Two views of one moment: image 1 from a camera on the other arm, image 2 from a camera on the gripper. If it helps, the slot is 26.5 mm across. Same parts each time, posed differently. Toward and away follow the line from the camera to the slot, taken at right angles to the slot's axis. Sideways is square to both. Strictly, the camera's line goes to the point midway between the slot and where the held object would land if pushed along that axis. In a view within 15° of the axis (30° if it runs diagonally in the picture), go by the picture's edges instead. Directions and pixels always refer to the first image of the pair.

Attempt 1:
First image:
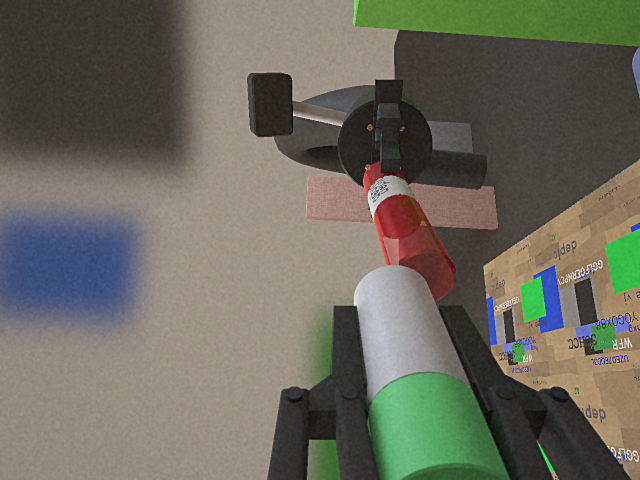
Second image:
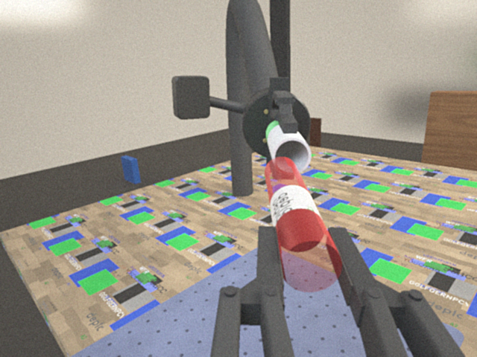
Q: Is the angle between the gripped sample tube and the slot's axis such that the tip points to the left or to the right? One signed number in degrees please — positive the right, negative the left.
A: 0

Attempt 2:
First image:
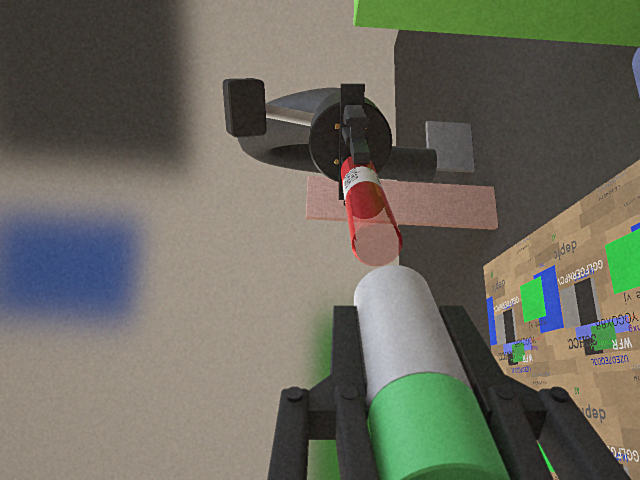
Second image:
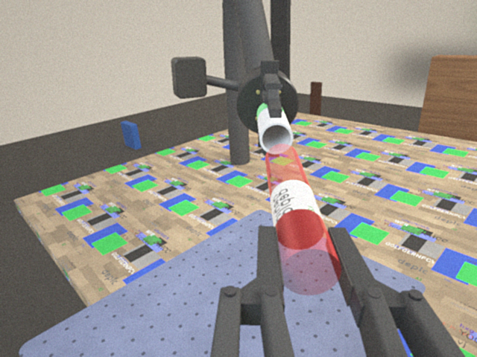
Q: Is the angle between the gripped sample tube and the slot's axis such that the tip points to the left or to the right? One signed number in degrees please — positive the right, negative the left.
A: 0

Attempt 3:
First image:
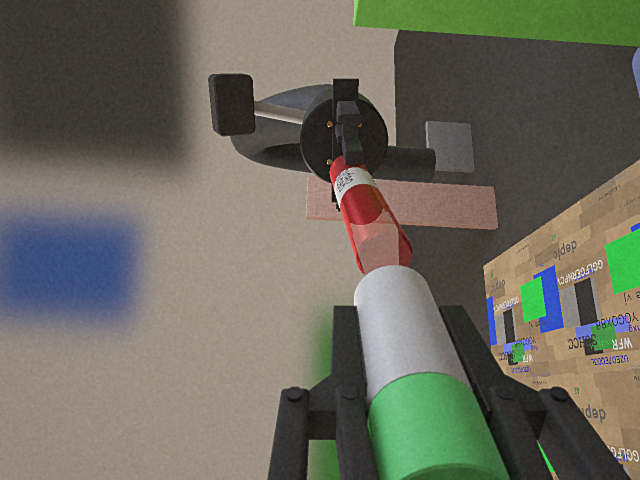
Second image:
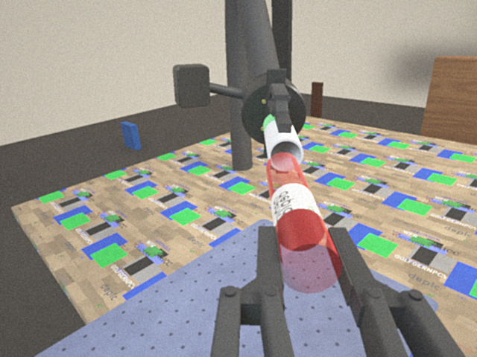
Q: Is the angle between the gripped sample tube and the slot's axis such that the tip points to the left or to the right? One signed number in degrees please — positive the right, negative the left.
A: +4

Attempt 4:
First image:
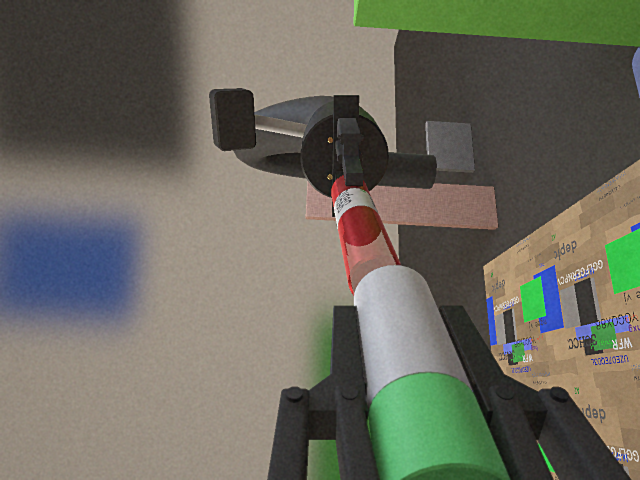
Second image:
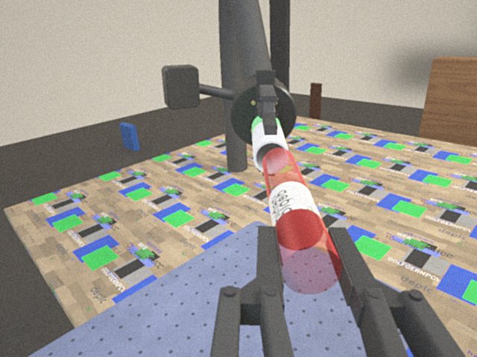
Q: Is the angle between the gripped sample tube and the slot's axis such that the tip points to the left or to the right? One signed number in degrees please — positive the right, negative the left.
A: +2
